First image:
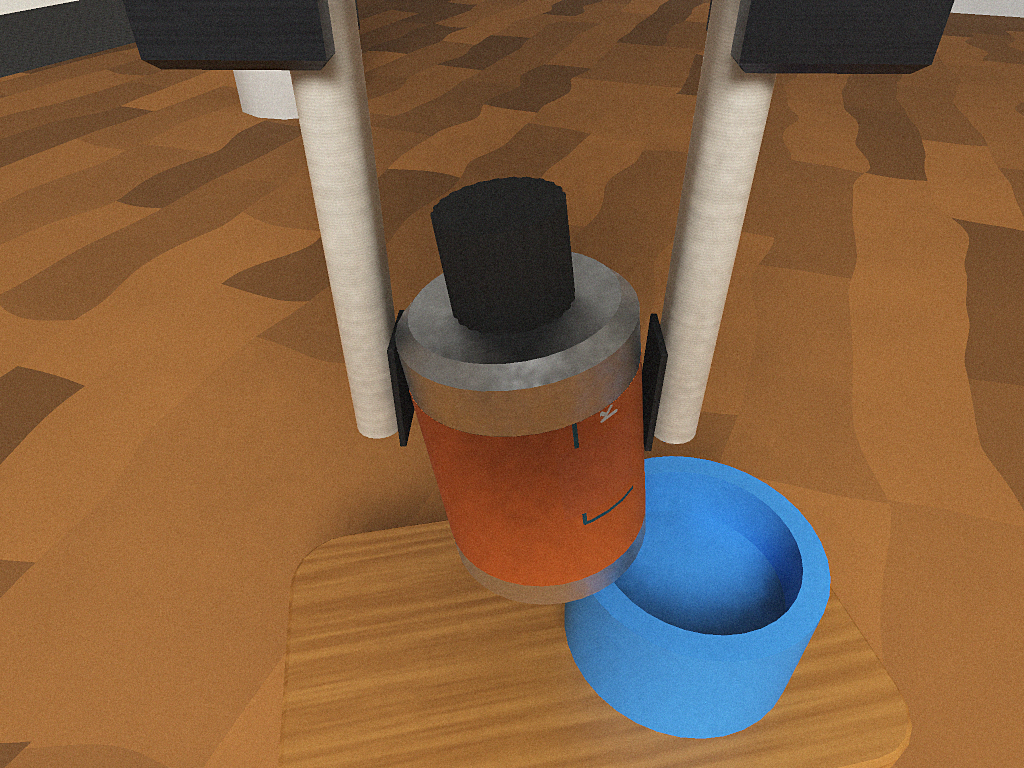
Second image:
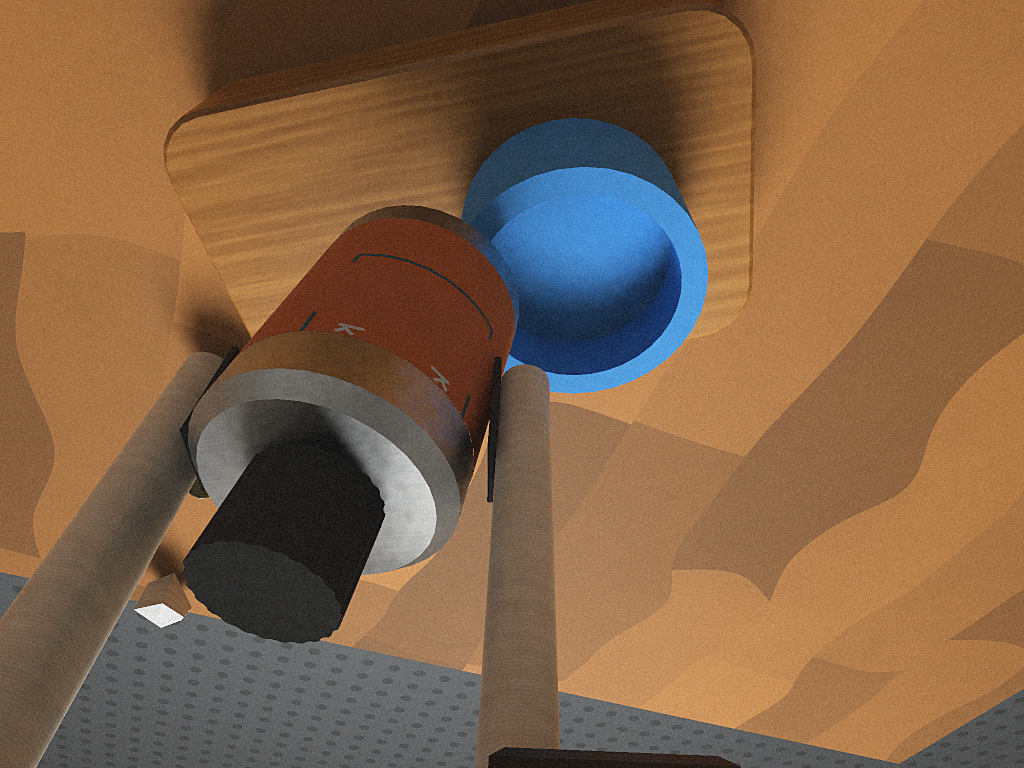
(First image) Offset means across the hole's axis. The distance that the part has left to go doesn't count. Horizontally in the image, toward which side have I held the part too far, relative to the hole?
The left.
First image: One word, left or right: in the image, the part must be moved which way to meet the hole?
right
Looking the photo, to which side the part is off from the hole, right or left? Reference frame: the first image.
Left
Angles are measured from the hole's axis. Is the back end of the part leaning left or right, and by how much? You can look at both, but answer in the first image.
Left, 8°
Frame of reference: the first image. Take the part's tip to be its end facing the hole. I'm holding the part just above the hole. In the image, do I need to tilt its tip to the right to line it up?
No
